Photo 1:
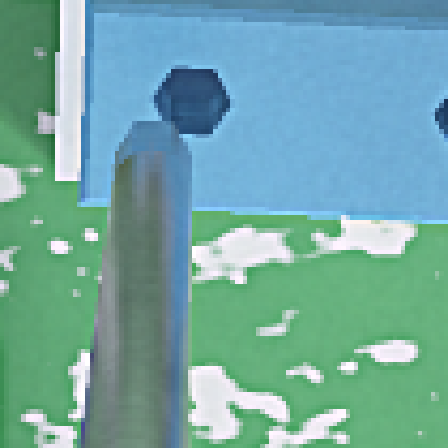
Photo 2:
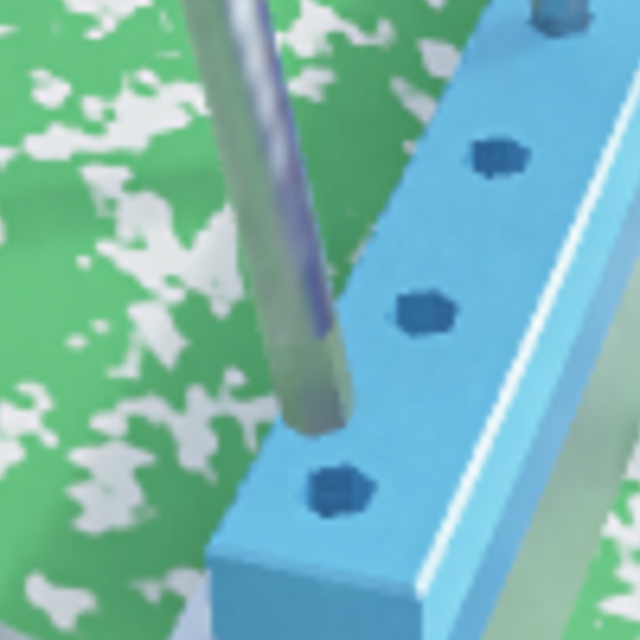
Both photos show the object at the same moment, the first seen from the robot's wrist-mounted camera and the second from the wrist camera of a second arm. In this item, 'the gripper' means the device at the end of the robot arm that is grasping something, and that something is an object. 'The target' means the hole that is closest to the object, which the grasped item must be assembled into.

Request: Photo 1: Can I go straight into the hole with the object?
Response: No. Swing the object's back end 7 deg away from the viewer, pivoting on its tip. Turn it 2 deg clockwise, as seen from its back end. Move the object 3.1 mm to the right. Then slide it straight in.
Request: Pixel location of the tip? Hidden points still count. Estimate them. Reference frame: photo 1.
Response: (153, 152)
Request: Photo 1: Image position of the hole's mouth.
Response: (192, 101)
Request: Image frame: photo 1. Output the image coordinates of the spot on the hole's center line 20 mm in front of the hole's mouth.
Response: (189, 199)
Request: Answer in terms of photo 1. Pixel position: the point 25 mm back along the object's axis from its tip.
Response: (147, 251)
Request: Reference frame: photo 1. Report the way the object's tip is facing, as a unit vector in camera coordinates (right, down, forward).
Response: [0.05, -0.22, 0.97]
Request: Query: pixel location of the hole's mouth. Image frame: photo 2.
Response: (336, 491)
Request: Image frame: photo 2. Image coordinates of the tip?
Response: (320, 417)
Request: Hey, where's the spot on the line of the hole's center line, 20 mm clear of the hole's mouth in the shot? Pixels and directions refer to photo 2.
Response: (325, 309)
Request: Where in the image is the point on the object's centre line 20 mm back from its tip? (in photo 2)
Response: (275, 220)
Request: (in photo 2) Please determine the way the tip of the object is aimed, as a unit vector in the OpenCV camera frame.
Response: [0.32, 0.75, 0.58]
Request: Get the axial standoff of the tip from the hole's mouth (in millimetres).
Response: 11.0
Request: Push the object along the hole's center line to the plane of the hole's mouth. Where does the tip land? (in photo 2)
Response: (326, 515)
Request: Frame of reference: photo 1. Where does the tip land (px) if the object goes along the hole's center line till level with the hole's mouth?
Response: (157, 101)
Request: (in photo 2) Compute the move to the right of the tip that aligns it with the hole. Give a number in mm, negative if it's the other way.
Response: 1.0
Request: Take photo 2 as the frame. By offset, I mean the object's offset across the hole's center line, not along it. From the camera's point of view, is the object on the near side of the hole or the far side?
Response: The near side.
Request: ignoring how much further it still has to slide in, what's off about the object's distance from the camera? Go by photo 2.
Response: it's too close
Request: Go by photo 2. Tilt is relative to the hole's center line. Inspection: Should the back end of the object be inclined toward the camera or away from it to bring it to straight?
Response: The back end should be inclined 3° toward the camera.
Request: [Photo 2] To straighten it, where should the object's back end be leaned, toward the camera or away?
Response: It should be leaned toward the camera.
